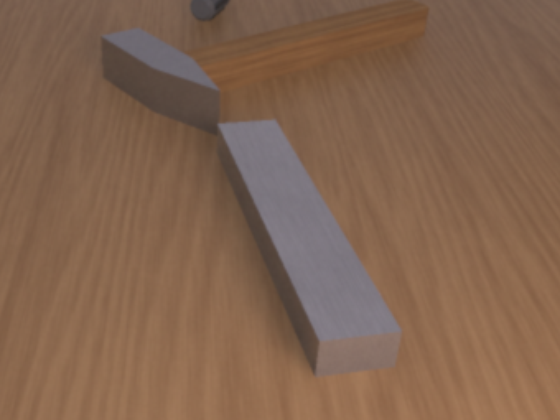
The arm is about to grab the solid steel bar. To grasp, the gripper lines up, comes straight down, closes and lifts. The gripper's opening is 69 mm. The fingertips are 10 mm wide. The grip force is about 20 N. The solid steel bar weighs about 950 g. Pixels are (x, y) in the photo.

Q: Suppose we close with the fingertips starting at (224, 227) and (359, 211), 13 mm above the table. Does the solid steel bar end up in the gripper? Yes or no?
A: Yes
